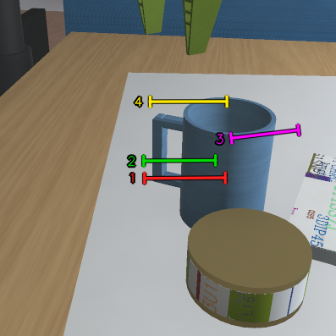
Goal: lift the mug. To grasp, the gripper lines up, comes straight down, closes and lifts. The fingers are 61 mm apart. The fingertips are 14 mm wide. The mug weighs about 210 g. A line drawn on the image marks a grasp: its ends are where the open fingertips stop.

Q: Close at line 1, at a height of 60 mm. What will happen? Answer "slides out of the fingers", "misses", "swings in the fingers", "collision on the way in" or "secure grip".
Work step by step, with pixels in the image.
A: Open fingertips: [144, 178] and [225, 177]
Way in: a finger hits the mug at [231, 132].
Answer: collision on the way in
